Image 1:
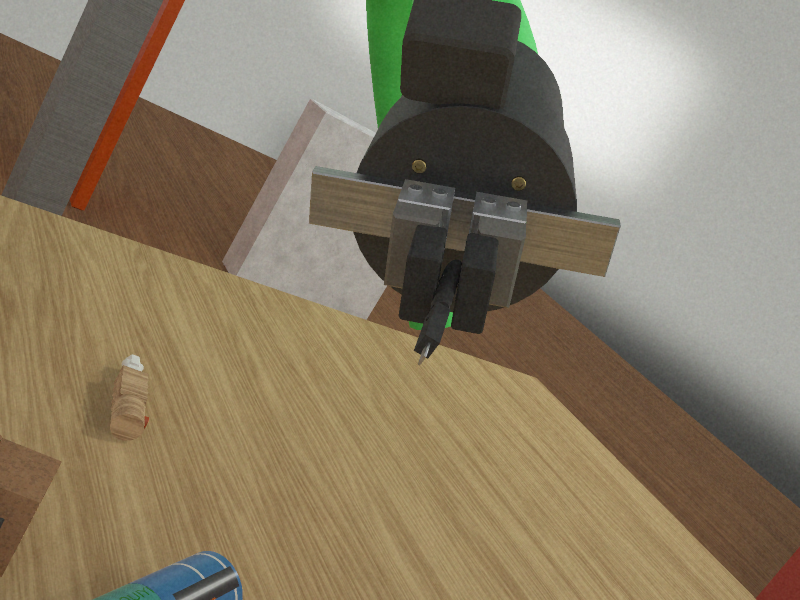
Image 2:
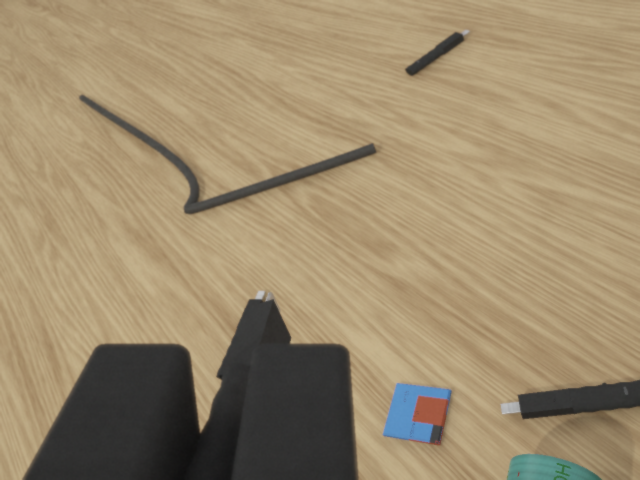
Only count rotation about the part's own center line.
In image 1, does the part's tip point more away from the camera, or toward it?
toward

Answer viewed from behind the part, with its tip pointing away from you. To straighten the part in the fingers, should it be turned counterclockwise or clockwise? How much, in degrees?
clockwise, 21°
